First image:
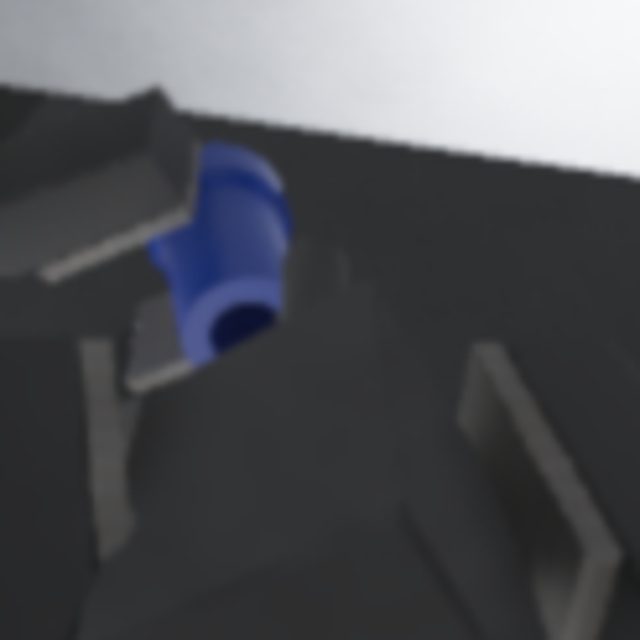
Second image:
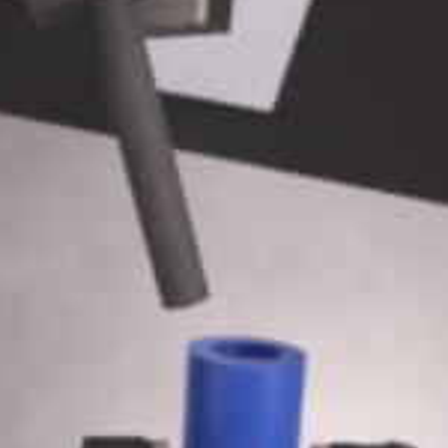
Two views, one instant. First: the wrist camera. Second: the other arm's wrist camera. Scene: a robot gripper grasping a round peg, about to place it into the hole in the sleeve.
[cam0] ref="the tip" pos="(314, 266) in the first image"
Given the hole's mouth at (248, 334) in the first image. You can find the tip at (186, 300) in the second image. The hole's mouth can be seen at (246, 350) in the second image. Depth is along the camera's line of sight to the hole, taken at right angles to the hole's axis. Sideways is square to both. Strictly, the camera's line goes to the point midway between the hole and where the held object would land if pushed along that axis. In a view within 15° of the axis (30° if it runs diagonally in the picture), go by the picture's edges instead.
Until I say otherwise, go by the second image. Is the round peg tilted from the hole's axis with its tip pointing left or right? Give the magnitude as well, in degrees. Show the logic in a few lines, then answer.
Tip at (186, 300)
30 mm back along its center line: (115, 30)
If it were straight, that would be at (200, 21)
The difference has a component of 82.7 px left
At about 9.6 px/mm, that's 82.7 / 9.6 = 8.6 mm
Its tail end leans asin(8.6 / 30) = 17° that way, so its tip points right
Final answer: right, 17 degrees
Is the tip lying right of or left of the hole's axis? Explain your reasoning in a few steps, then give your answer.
Tip at (186, 300), hole at (246, 350)
Gap along the axis ≈ 3.1 mm
Pushed straight in, it lands at (184, 327)
Its miss has a component of 62.6 px left
Scale that way ≈ 9.54 px/mm
Offset = 62.6 / 9.54 = 6.6 mm
Final answer: left
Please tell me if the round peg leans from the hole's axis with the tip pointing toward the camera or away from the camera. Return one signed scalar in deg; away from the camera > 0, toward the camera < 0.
+6
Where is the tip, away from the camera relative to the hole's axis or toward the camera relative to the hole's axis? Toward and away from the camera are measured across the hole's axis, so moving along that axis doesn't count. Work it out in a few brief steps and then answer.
The second image: tip at (186, 300), hole at (246, 350)
The first image: tip at (314, 266), hole at (248, 334)
Let g be the gap along the axis, d the offset away from the second image's camera, and s the offset to the right in the second image
s ≈ -6.6 mm
In the second image it looks 4.9 mm out along the axis: 0.97 g + 0.25 d + 0.01 s = 4.9
In the first image it looks 7.0 mm across the axis (right is positive): 0.99 d + 0.11 s = 7.0
Solving: g = 3.1 mm, d = 7.8 mm
Final answer: away
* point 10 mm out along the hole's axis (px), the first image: (268, 404)
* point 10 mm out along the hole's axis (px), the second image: (252, 252)
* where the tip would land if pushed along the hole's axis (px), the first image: (306, 247)
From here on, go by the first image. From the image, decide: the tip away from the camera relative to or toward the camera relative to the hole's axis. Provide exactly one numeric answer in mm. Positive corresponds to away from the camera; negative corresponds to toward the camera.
-7.0
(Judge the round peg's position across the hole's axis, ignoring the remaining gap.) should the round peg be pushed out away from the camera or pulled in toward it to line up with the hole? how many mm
pushed out away from the camera, 7.0 mm
